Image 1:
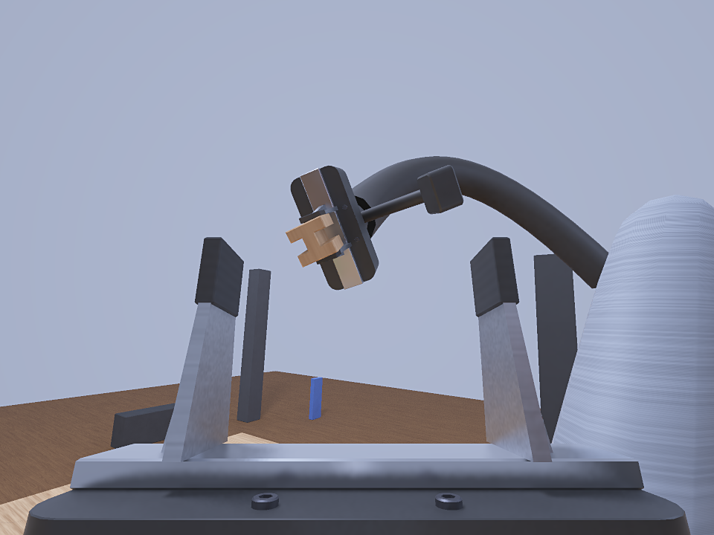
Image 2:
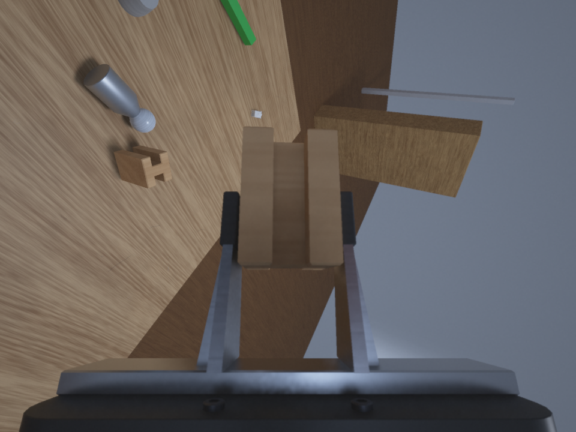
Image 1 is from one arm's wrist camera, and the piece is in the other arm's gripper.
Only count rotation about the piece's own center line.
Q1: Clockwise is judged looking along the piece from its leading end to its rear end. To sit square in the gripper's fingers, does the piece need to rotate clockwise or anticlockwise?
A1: Clockwise
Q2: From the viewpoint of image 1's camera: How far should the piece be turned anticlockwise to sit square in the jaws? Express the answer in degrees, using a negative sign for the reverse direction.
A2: -4
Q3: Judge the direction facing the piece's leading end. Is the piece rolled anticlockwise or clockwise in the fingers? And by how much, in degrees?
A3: Anticlockwise, 4 degrees
